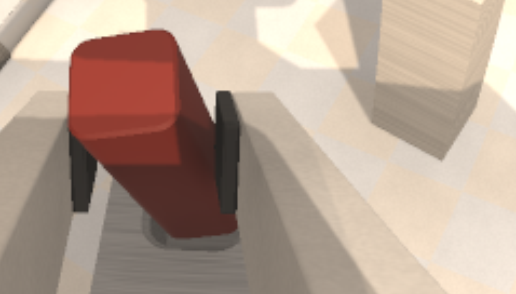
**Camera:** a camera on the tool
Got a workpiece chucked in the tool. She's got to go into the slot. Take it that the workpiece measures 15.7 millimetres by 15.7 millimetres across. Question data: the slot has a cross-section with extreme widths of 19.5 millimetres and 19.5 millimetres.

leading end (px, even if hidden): (202, 201)
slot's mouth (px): (196, 202)
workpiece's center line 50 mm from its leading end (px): (135, 103)
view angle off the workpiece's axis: 20°
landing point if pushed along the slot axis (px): (203, 205)

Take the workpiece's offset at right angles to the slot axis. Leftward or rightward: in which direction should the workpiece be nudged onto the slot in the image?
Leftward

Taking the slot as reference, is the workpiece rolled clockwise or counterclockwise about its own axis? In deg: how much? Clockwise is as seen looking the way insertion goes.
counterclockwise, 8°

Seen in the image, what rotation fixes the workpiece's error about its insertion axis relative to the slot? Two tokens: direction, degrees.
clockwise 8

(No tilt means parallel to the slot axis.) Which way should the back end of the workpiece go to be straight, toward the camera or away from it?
Away from the camera, by 9°.

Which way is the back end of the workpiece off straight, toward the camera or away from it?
Toward the camera, by 9°.

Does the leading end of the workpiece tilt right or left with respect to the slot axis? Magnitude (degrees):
right, 6°

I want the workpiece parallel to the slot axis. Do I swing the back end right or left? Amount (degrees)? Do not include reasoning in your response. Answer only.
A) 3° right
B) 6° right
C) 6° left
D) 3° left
B

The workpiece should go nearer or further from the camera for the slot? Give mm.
Further, 1 mm.
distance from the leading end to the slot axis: 2 mm
